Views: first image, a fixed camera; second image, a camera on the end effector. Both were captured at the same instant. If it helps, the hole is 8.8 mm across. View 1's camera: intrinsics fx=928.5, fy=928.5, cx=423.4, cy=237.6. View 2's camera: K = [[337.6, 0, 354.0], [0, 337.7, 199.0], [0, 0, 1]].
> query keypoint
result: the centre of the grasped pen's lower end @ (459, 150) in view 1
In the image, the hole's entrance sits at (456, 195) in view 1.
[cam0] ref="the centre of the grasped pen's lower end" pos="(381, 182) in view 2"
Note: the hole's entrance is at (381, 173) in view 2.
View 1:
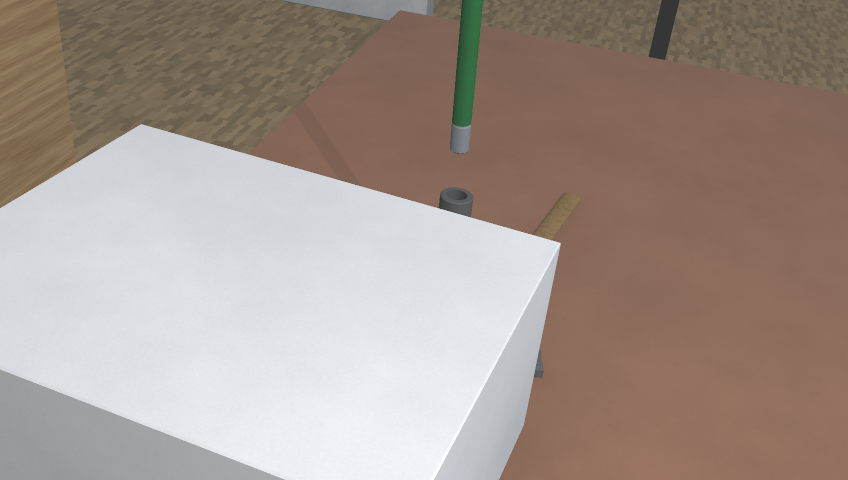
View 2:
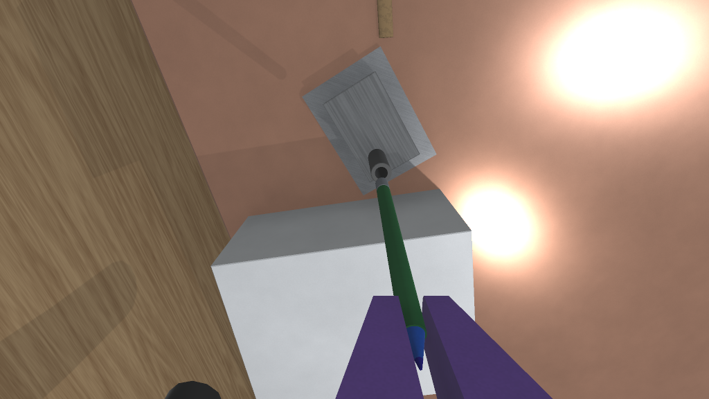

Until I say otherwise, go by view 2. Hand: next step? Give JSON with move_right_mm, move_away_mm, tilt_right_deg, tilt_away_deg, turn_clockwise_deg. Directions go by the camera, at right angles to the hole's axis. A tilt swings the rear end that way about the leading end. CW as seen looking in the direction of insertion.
{"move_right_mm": 1.5, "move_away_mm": -0.1, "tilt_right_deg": 1, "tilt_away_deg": -4, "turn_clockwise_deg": 0}
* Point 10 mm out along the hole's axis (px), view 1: (459, 174)
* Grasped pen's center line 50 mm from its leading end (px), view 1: (469, 36)
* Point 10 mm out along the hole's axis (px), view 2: (382, 177)
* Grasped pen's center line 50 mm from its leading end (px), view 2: (389, 220)
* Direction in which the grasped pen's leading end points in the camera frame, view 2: [0.00, -0.41, 0.91]
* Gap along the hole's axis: 21 mm
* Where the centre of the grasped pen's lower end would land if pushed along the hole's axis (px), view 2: (379, 173)
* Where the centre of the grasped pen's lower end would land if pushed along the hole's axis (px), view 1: (453, 194)
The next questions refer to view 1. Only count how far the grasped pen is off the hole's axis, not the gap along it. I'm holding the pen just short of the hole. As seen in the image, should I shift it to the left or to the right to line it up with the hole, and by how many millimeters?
To the right, 1 mm
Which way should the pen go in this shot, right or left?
It should go right.
